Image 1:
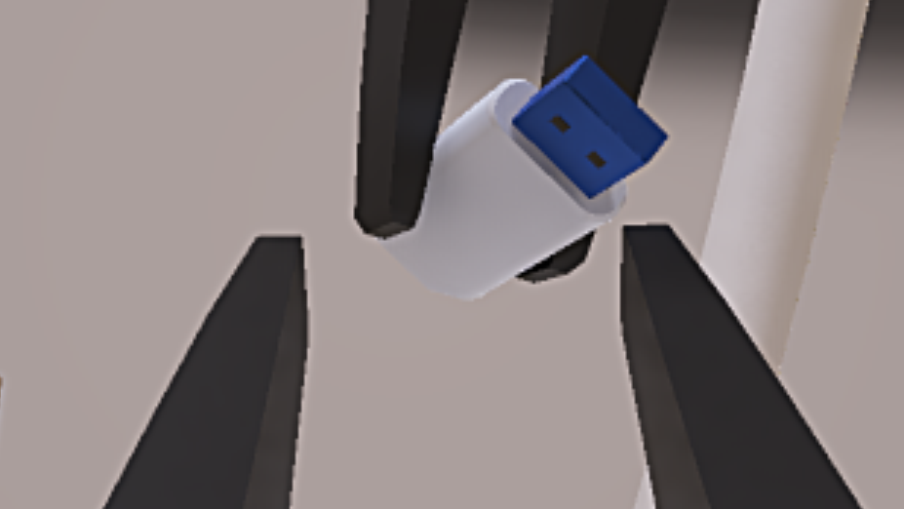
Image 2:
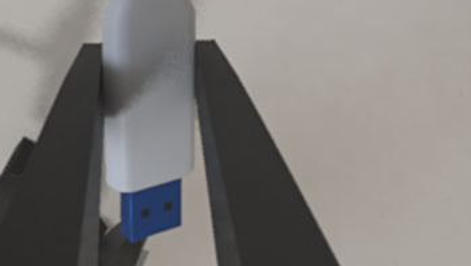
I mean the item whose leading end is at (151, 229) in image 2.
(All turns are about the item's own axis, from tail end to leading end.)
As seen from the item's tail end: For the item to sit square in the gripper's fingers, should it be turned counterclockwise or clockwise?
Clockwise

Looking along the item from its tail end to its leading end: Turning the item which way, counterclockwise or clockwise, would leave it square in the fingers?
Clockwise

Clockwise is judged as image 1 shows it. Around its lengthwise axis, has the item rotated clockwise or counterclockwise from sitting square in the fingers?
Clockwise

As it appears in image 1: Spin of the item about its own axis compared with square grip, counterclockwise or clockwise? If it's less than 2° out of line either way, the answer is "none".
Clockwise
